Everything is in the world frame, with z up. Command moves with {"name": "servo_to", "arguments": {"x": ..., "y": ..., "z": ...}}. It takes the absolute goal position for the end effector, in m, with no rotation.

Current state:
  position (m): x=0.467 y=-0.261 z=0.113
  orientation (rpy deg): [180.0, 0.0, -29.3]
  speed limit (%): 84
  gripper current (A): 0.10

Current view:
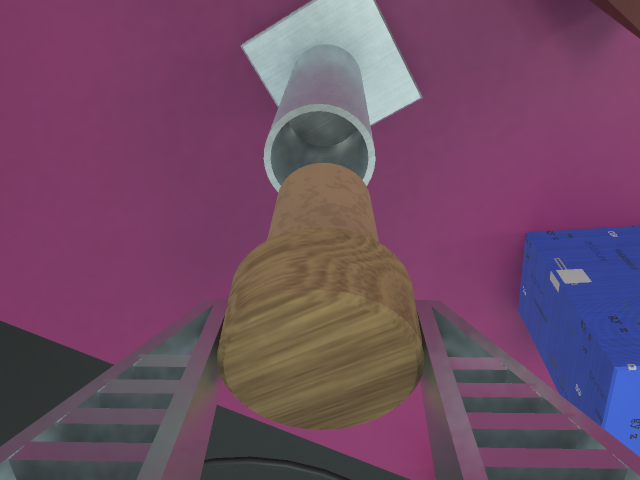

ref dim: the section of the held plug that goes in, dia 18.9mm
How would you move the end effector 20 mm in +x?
{"name": "servo_to", "arguments": {"x": 0.487, "y": -0.261, "z": 0.113}}
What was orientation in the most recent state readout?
[180.0, 0.0, -29.3]
